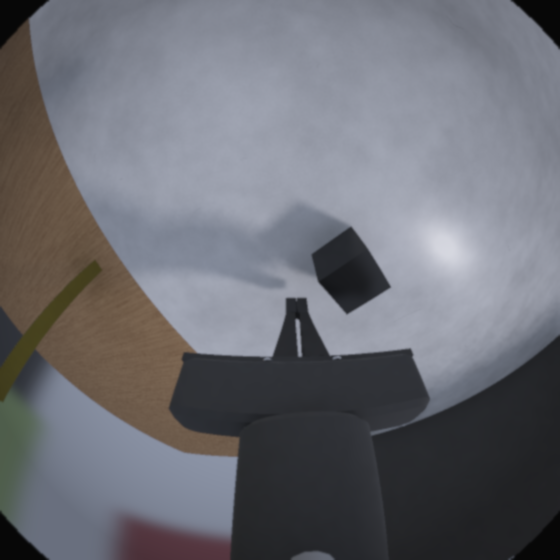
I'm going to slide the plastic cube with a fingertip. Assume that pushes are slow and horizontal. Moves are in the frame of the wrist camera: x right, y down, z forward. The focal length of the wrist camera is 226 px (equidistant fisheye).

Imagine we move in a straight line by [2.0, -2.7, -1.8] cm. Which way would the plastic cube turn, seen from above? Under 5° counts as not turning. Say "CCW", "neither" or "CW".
CW

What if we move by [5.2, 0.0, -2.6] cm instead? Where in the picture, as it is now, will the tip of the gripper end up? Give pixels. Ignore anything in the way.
[378, 304]

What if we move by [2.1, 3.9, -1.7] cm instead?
[327, 360]

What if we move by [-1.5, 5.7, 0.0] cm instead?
[275, 374]

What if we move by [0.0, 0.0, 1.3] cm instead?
[294, 300]

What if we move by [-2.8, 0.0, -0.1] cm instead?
[257, 301]
